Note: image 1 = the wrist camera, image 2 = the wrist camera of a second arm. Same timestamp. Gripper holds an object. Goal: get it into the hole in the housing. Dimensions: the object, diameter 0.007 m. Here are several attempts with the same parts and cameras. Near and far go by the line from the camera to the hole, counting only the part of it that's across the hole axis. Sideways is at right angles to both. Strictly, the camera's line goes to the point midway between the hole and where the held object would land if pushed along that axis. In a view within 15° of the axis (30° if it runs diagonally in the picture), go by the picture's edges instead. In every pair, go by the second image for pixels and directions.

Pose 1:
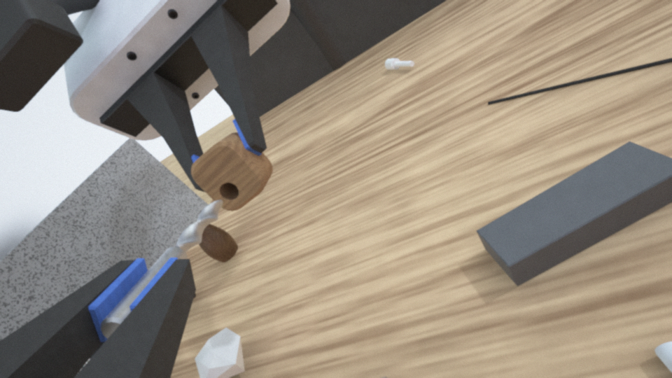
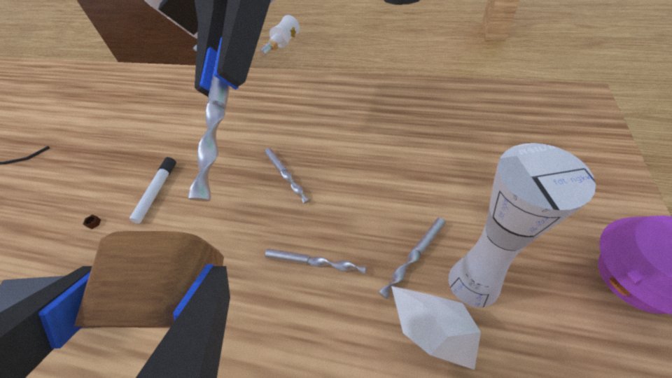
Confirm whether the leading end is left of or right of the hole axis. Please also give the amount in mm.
0.0 mm

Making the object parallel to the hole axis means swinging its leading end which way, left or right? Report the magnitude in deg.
0 deg

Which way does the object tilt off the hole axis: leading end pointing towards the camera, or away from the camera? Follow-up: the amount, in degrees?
0 deg
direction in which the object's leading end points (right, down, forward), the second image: [0.00, 0.91, -0.41]

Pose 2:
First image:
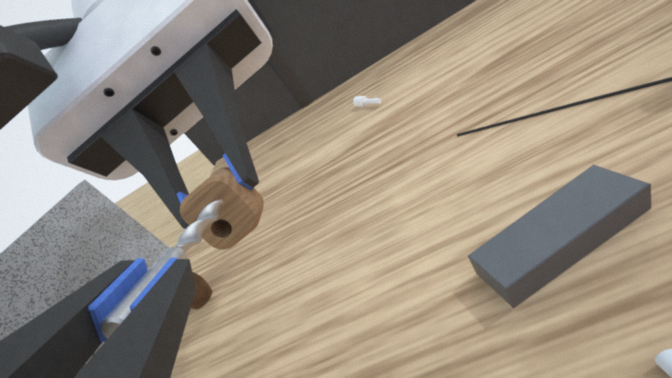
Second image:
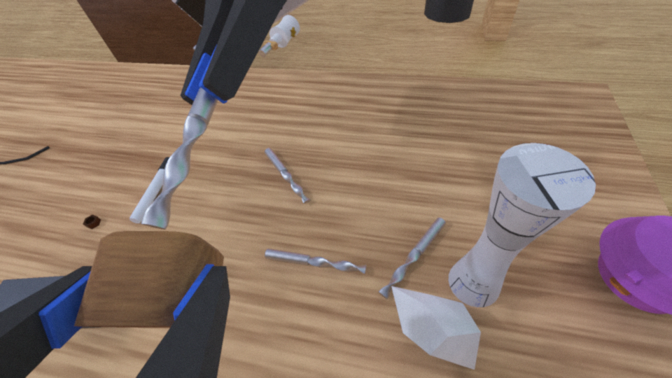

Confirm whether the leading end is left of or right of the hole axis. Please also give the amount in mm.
11.1 mm left

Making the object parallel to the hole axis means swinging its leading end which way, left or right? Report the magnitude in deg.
9 deg right
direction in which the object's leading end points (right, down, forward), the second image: [-0.16, 0.90, -0.41]
